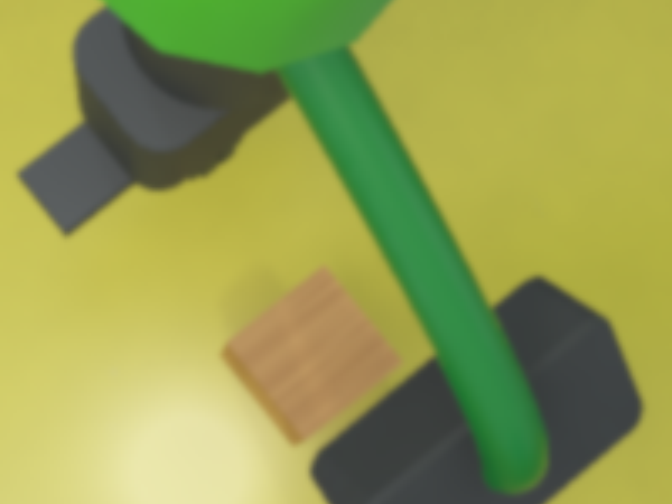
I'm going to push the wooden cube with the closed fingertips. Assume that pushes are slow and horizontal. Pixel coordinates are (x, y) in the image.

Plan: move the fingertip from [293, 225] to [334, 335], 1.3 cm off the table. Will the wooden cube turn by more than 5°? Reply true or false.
true

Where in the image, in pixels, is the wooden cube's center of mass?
[307, 358]

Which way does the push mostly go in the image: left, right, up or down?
down
